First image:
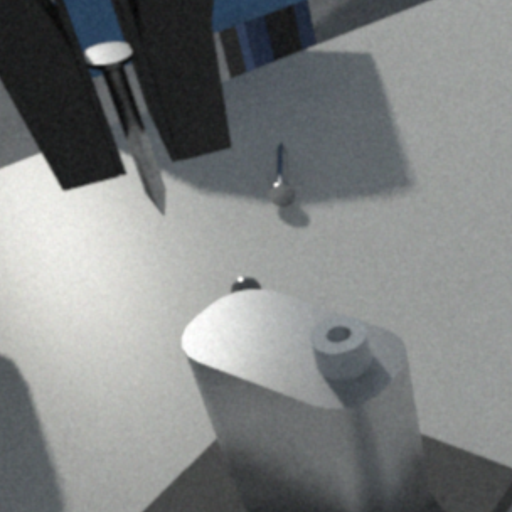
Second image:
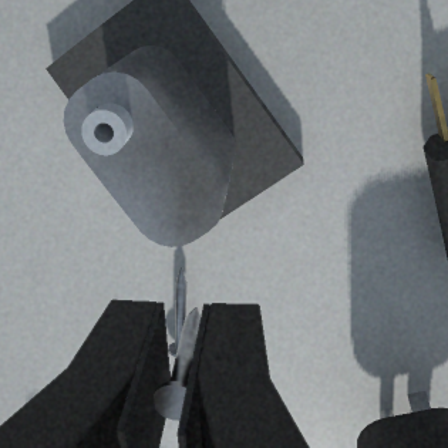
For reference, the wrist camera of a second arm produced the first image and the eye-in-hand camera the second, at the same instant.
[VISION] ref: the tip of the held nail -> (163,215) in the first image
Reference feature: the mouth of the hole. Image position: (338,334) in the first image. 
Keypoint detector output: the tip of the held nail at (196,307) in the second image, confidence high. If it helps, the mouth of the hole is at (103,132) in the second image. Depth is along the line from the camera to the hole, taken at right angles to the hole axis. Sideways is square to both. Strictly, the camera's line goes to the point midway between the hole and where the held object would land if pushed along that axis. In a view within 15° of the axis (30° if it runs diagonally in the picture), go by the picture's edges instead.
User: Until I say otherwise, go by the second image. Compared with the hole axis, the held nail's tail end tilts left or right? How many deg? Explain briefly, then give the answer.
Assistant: Leading end at (196,307)
30 mm back along its center line: (175,402)
If it were straight, that would be at (175,401)
The difference has a component of 0.8 px right
At about 6.24 px/mm, that's 0.8 / 6.24 = 0.1 mm
Its tail end leans asin(0.1 / 30) = 0° that way
Answer: 0°

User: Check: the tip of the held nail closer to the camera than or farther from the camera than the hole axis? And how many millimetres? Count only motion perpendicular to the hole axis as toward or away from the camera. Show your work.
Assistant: The second image: leading end at (196,307), hole at (103,132)
The first image: leading end at (163,215), hole at (338,334)
Let g be the gap along the axis, d the offset away from the second image's camera, and s the offset to the right in the second image
s ≈ 31.6 mm
In the second image it looks 12.9 mm out along the axis: 0.37 g + 0.88 d - 0.3 s = 12.9
In the first image it looks 26.7 mm out along the axis: 0.76 g + 0.62 d + 0.18 s = 26.7
Solving: g = 10.5 mm, d = 21.0 mm
Answer: 21.0 mm farther

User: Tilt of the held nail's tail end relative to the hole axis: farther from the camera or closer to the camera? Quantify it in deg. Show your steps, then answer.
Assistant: If it were straight, the held nail would be seen about 32° from end-on
It's seen about 32° from end-on
Its tail end leans 32 - 32 = 0°
Answer: 0°

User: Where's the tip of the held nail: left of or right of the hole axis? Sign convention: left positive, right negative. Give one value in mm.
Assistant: -31.6
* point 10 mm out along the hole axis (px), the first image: (328,287)
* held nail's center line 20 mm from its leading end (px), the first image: (128,112)
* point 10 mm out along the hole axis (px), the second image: (90,147)
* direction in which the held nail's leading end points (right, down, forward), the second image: [0.00, -0.23, 0.97]
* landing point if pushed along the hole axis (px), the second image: (201,283)
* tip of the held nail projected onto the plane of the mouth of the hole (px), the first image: (180,262)
